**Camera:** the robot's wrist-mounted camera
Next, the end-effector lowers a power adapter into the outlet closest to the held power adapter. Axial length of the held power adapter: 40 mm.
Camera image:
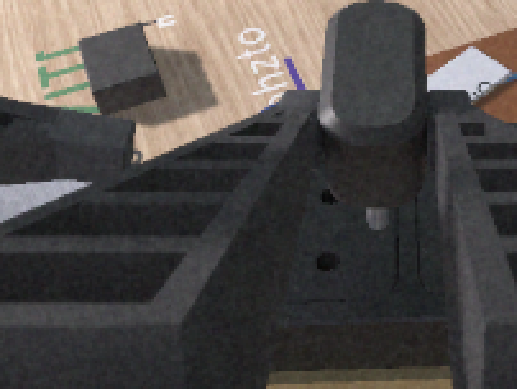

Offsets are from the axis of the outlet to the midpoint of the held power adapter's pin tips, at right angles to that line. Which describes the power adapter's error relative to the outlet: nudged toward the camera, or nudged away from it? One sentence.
It's nudged toward the camera.

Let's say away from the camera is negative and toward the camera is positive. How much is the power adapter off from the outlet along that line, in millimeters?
+2.3 mm

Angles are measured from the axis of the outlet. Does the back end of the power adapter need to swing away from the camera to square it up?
Yes

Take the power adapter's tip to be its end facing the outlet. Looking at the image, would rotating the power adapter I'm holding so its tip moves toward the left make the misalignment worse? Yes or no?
Yes

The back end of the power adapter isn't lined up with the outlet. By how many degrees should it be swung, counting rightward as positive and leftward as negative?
-2°

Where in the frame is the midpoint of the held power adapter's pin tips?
[378, 187]

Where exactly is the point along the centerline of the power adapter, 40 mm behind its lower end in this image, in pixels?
[374, 59]

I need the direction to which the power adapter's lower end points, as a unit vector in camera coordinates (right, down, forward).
[0.00, 0.65, 0.76]

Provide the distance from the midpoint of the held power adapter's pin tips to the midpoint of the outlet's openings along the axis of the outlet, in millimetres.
15.2 mm

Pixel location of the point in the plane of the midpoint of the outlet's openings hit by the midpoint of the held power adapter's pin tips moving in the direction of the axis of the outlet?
[382, 227]

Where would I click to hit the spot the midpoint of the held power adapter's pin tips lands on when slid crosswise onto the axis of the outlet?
[322, 186]
